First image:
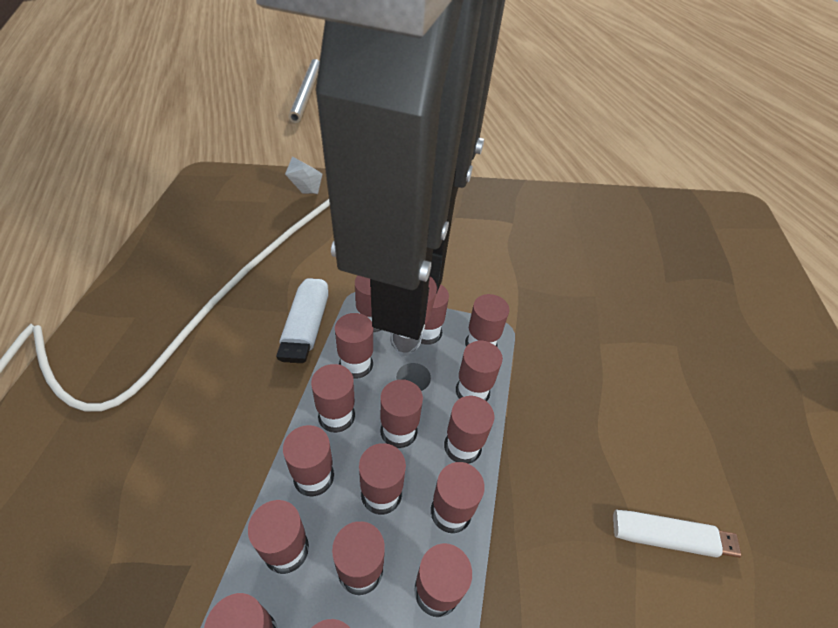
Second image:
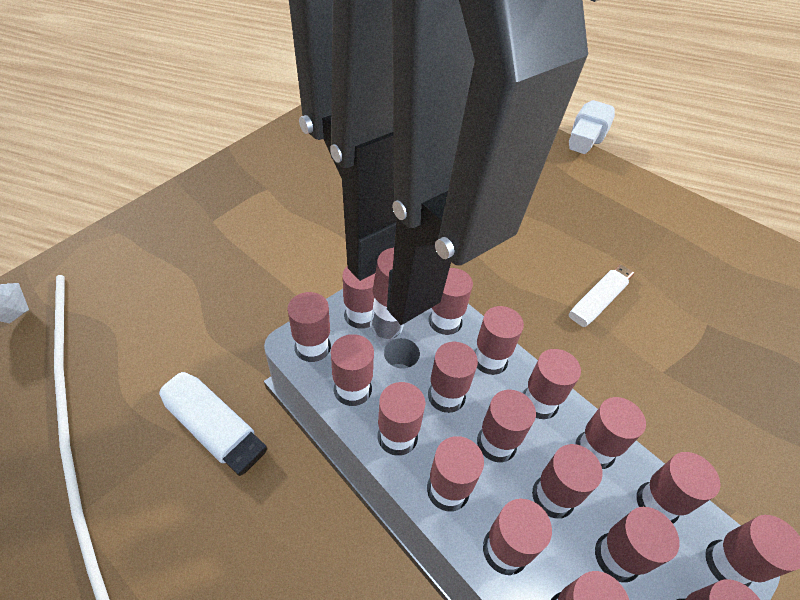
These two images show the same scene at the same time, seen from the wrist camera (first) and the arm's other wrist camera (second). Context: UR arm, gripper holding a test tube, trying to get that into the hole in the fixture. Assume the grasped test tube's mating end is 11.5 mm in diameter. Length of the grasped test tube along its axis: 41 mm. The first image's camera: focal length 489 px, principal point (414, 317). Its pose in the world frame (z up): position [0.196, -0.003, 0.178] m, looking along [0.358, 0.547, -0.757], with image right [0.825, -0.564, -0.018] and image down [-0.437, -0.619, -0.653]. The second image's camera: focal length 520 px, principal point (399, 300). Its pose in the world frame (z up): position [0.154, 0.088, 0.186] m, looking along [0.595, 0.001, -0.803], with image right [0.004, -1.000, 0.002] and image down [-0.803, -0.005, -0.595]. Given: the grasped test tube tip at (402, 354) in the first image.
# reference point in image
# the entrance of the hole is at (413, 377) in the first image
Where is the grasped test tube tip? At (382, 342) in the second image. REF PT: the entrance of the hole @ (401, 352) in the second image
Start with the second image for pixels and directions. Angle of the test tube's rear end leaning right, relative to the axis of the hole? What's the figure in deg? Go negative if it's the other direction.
5

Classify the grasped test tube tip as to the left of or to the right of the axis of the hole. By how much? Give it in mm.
left, 7 mm

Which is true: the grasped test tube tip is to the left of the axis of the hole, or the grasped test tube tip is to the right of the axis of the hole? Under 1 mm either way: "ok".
left

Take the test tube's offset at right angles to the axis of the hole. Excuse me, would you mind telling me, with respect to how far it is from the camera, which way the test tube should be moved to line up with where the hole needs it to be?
Farther from the camera

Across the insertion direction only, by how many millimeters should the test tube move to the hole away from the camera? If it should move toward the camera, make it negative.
+1 mm

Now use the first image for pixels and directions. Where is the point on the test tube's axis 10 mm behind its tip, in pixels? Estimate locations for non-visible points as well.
(405, 340)

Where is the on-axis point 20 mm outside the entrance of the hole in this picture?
(417, 347)

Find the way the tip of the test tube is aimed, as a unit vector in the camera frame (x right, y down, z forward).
[-0.12, 0.58, 0.81]

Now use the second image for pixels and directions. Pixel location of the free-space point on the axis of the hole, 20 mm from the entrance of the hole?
(405, 320)

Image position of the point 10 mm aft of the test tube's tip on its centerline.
(386, 325)

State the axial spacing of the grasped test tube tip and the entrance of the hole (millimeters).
7 mm

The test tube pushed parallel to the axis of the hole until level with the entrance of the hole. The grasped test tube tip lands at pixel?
(381, 353)

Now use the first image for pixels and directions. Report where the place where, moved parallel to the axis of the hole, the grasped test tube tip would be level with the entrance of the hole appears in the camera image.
(401, 364)
